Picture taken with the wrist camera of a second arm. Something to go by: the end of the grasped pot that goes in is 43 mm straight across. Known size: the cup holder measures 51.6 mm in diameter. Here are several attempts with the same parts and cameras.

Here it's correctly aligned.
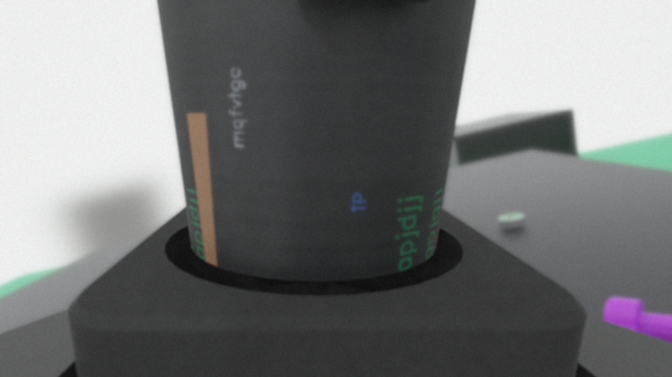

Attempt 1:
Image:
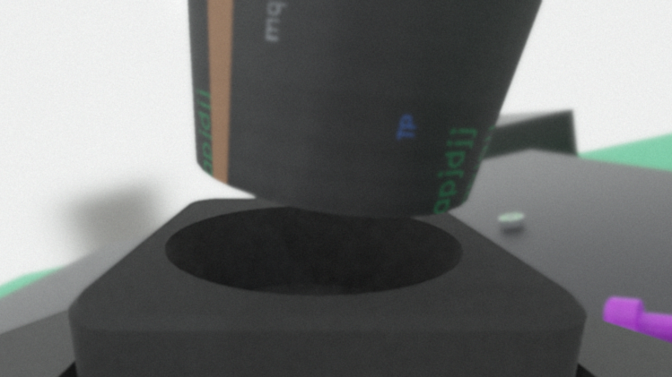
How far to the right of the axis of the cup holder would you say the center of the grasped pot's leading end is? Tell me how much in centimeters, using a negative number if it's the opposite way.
0.31
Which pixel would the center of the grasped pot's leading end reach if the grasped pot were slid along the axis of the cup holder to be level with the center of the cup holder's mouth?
x=329, y=244
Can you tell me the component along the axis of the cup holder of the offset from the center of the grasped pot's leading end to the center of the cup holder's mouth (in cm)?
1.36

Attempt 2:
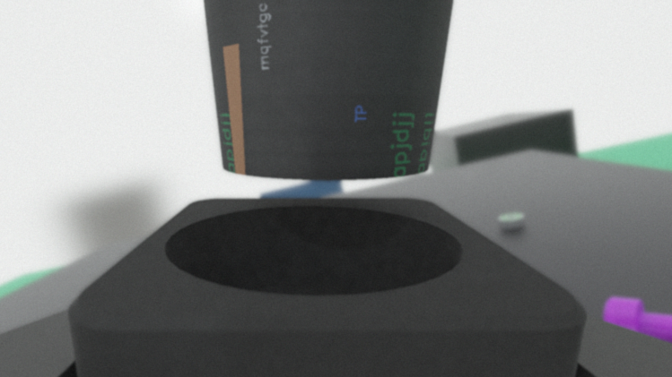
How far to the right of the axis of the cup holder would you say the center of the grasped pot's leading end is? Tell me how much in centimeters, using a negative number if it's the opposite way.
0.22
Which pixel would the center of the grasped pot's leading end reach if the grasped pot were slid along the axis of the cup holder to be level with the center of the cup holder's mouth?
x=323, y=215
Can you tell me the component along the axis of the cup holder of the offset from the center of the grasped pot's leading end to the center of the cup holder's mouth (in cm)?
1.09

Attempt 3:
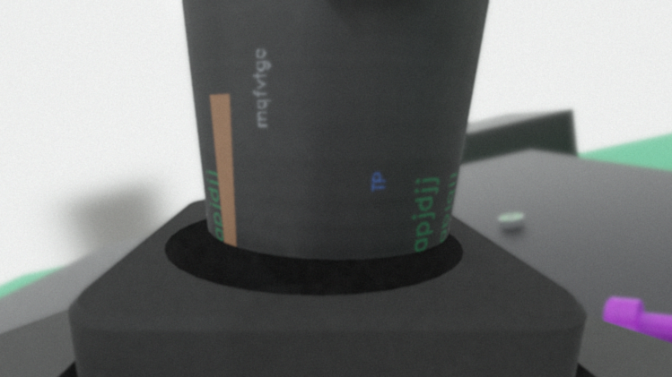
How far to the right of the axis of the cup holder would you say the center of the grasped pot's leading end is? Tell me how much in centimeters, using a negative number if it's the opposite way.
0.25
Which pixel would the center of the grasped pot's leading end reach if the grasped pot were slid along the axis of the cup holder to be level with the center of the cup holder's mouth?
x=325, y=233
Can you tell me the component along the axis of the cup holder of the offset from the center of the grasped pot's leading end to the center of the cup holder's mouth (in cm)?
0.23

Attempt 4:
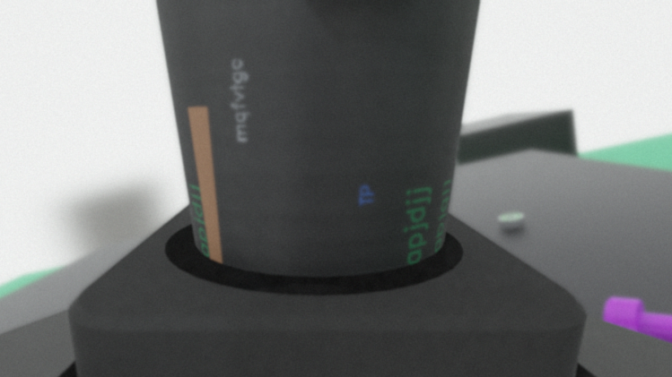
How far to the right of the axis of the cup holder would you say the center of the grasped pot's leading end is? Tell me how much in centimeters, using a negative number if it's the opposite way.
0.10
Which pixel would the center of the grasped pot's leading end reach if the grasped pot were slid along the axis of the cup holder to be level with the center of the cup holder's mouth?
x=317, y=237
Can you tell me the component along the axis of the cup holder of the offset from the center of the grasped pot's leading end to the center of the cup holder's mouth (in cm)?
0.15
